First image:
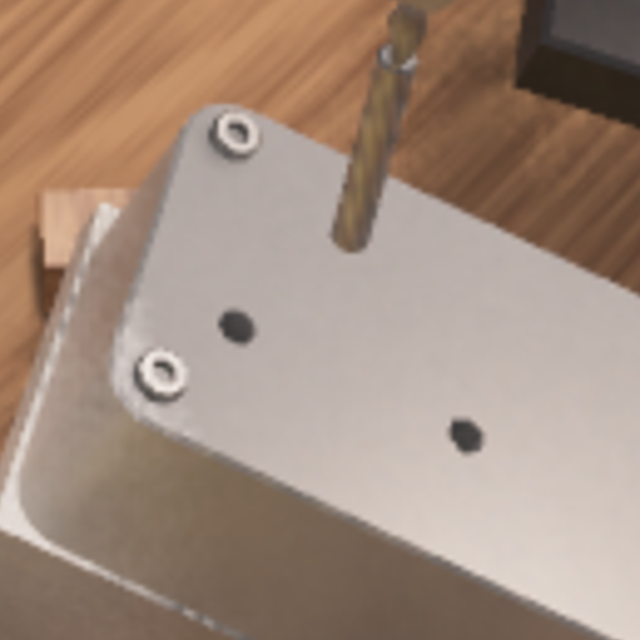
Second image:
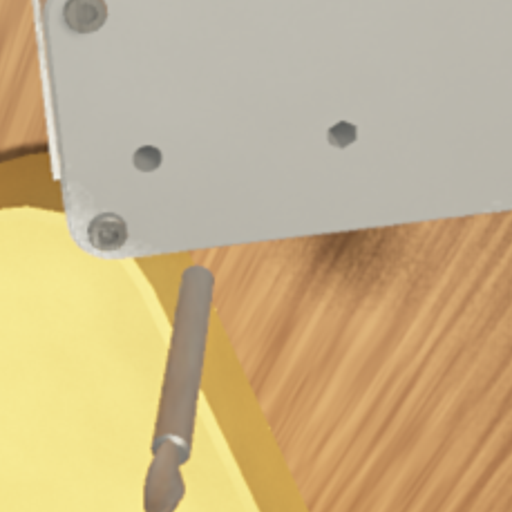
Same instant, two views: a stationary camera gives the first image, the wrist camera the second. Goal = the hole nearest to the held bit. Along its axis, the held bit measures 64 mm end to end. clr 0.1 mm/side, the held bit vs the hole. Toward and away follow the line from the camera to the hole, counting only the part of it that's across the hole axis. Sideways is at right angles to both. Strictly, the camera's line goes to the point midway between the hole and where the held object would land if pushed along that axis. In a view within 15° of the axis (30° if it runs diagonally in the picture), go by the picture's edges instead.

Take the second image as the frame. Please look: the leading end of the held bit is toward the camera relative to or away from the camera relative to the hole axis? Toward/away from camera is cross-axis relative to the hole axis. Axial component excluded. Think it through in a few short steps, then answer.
The second image: leading end at (198, 277), hole at (147, 158)
The first image: leading end at (349, 239), hole at (237, 327)
Let g be the gap along the axis, d the offset away from the second image's camera, and s the offset to the right in the second image
s ≈ 1.6 mm
In the second image it looks 14.9 mm out along the axis: 0.48 g + 0.88 d - 0.01 s = 14.9
In the first image it looks 13.7 mm out along the axis: 0.62 g - 0.68 d + 0.39 s = 13.7
Solving: g = 24.8 mm, d = 3.4 mm
Answer: away

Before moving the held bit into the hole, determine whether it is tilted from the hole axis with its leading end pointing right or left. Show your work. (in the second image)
Leading end at (198, 277)
30 mm back along its center line: (168, 463)
If it were straight, that would be at (257, 458)
The difference has a component of 86.2 px left
At about 10.83 px/mm, that's 86.2 / 10.83 = 8.0 mm
Its tail end leans asin(8.0 / 30) = 15° that way, so its leading end points right
Answer: right
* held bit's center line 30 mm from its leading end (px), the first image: (400, 48)
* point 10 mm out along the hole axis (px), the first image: (275, 280)
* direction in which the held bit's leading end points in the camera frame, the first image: [-0.07, 0.68, 0.73]
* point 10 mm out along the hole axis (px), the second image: (158, 194)
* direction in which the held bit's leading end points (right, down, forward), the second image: [0.21, -0.41, 0.89]
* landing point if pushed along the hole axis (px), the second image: (164, 176)
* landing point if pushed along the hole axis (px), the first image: (249, 358)
